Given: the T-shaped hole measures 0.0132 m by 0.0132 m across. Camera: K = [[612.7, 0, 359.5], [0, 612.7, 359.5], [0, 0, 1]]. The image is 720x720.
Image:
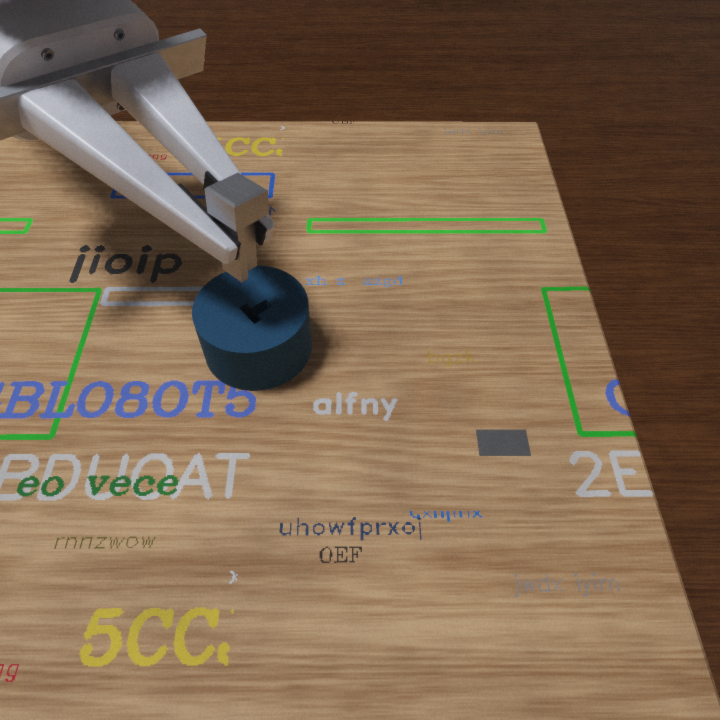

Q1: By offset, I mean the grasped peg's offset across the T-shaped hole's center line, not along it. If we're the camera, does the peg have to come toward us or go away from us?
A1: toward us

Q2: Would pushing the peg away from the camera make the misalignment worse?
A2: Yes

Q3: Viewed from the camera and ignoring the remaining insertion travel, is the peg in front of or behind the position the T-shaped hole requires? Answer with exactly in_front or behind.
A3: behind

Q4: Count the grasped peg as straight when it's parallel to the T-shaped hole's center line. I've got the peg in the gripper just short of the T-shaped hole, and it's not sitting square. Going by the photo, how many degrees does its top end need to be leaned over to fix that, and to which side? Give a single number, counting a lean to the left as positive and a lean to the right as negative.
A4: 5°

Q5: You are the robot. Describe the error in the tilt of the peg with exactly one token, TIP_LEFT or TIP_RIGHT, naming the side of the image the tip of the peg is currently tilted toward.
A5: TIP_LEFT

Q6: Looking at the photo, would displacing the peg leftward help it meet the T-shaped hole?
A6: No

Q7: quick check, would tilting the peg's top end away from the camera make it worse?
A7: yes

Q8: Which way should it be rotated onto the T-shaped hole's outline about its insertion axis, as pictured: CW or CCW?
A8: CW

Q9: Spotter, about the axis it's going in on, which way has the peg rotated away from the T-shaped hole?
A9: Counterclockwise
